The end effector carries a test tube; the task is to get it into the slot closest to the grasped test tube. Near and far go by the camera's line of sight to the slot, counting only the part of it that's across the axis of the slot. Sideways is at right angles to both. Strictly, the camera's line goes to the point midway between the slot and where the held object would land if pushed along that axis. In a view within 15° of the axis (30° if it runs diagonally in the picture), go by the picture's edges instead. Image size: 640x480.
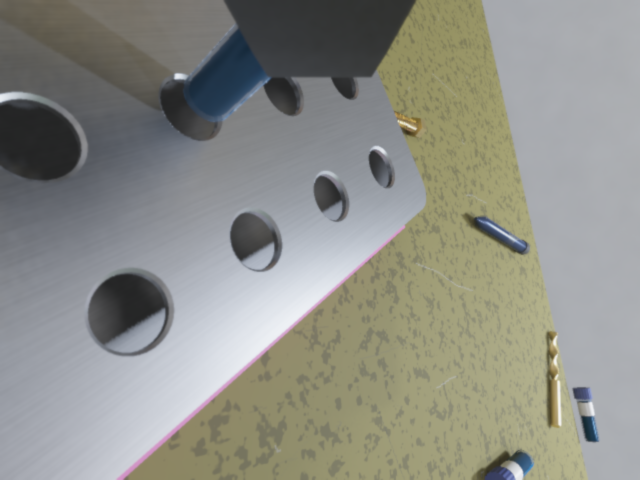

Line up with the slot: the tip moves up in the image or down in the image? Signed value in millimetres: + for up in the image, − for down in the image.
0.5

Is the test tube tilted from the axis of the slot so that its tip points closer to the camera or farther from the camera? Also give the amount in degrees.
Closer, 6°

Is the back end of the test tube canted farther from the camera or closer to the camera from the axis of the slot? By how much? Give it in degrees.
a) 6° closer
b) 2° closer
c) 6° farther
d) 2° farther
c

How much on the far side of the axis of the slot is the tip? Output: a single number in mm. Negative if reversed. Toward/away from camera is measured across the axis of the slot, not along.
0.5
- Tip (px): (204, 100)
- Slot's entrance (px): (192, 107)
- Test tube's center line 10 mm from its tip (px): (234, 70)
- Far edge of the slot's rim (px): (209, 93)
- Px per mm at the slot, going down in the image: 5.5
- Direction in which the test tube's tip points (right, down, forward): [-0.71, 0.33, 0.62]
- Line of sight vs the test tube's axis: 50°
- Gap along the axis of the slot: 3.5 mm
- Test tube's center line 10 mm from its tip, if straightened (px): (234, 76)
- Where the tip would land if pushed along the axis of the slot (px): (195, 108)
